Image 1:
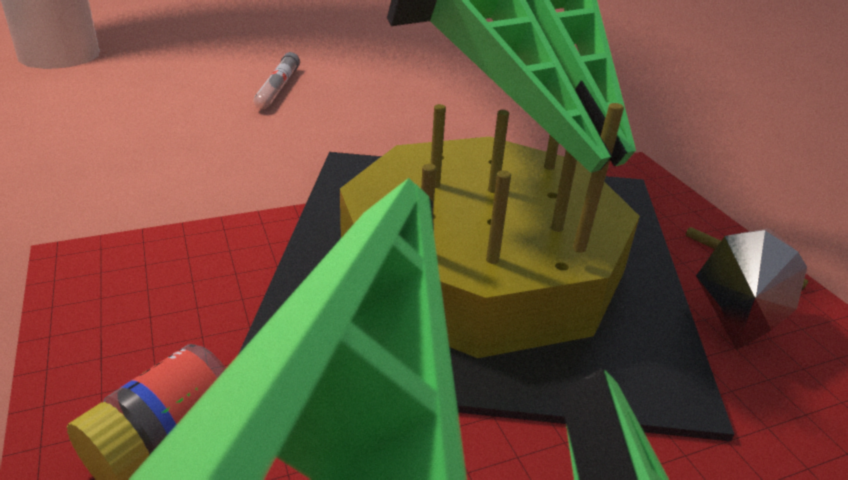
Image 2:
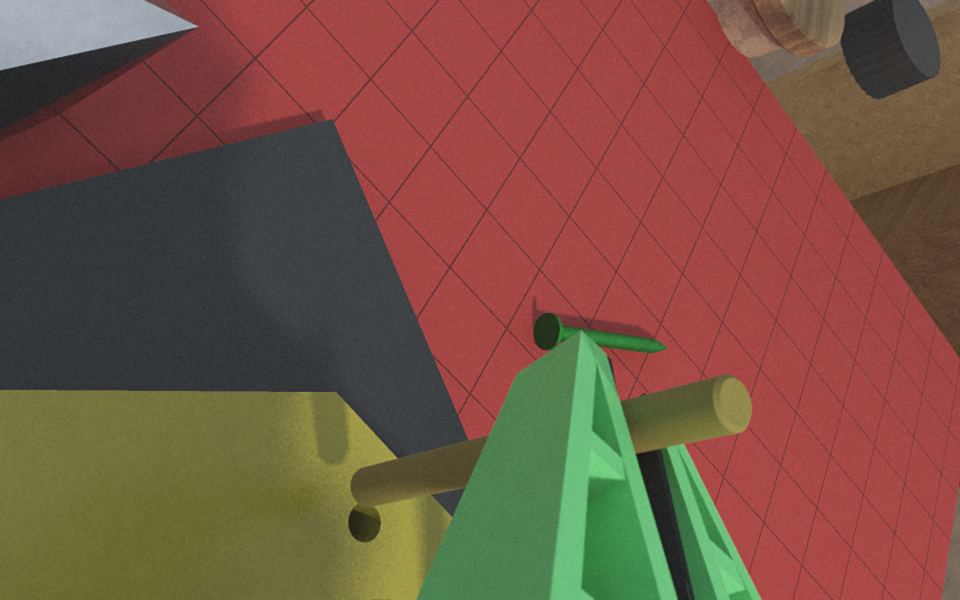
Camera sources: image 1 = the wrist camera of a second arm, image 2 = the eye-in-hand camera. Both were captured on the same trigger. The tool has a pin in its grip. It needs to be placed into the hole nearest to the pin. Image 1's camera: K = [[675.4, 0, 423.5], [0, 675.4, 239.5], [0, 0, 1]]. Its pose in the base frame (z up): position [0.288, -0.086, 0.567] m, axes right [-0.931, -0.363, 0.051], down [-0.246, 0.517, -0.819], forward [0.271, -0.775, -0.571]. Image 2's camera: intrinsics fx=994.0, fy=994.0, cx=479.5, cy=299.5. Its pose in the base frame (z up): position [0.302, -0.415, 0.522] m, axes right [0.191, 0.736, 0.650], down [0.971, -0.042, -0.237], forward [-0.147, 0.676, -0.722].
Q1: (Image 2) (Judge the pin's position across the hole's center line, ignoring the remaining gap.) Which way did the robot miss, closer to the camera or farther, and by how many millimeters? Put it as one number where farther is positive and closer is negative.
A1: -4.5 mm

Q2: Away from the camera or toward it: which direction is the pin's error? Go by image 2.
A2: Toward the camera.

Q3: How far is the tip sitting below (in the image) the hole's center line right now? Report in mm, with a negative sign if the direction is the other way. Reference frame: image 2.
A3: -5.0

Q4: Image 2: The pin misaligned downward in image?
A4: No

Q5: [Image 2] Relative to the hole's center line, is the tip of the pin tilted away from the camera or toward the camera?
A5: away

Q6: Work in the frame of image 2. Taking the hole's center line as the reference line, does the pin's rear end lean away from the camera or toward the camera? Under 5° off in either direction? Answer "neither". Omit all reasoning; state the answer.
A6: neither

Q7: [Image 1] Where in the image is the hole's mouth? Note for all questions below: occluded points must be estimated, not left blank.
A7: (561,266)

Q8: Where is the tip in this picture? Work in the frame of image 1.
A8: (579,249)

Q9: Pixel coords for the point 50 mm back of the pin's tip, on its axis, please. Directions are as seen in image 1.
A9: (606,143)

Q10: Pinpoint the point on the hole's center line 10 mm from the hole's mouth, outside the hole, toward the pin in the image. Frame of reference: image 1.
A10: (565,247)

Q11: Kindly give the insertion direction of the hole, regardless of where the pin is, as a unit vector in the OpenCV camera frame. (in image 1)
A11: [-0.05, 0.82, 0.57]

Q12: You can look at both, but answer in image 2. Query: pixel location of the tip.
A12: (365,487)

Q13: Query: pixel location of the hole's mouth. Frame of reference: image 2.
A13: (364,522)

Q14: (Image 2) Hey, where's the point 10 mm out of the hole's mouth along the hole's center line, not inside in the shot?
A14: (403,517)

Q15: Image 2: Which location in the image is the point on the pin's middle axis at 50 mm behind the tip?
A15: (617,429)

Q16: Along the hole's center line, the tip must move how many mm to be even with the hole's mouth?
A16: 7.9 mm

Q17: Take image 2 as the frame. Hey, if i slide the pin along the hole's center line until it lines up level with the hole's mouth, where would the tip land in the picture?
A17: (335,492)

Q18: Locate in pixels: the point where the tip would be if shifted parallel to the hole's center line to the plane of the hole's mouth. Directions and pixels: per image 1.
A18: (575,264)

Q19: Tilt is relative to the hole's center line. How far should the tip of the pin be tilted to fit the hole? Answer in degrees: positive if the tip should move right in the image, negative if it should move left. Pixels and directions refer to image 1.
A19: +1.7°

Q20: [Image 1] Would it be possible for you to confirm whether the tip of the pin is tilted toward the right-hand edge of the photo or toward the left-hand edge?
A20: It is tilted toward the left-hand edge.

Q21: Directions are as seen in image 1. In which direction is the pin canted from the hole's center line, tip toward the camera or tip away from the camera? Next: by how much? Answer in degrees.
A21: toward, 1.7°

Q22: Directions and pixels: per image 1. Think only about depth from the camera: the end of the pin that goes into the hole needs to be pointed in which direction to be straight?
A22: Away from the camera
